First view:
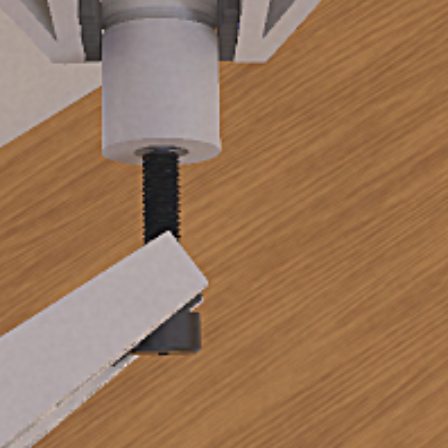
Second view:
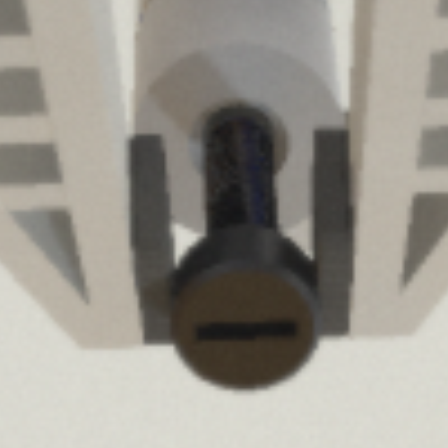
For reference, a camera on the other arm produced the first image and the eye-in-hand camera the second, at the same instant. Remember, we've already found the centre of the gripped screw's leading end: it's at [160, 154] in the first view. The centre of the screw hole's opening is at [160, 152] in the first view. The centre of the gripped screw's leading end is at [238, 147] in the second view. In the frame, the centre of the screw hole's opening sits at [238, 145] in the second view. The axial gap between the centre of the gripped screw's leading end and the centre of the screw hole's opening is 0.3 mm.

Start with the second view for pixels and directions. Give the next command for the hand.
It's lined up and straight, so slide it straight in.
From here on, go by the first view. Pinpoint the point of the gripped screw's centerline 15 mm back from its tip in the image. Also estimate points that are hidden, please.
[162, 271]
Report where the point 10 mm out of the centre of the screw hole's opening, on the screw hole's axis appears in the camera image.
[161, 229]
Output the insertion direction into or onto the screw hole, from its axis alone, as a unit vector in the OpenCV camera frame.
[-0.01, -0.98, 0.18]
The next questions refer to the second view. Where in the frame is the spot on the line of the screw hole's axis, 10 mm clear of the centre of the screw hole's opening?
[241, 211]
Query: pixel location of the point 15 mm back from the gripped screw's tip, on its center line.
[242, 250]
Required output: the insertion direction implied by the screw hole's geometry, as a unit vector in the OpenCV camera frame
[-0.02, -0.63, 0.77]
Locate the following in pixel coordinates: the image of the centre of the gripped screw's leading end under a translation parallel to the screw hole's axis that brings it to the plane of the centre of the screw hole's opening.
[238, 145]
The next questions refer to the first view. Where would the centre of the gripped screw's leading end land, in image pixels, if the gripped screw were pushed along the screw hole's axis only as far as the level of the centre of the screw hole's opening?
[160, 152]
